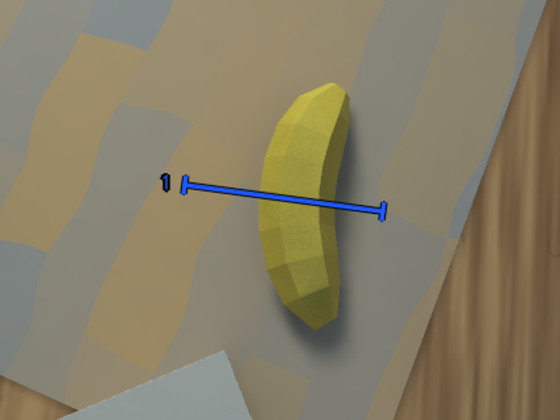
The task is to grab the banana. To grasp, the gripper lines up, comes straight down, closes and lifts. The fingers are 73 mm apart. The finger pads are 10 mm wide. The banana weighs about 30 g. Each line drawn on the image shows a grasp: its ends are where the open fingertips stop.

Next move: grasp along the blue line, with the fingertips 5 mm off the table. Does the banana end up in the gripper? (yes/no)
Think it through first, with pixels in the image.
Open fingertips: [184, 184] and [382, 211]
Way in: clear.
The fingers overlap it by 18 mm from their tips.
Width at the pads: 27 mm
Once gripped, the pads press on it head-on.
Weight: about 30 g
Center of mass: [304, 198], 3 mm horizontally from the middle of where it's gripped
The pads can hold that.
Answer: yes
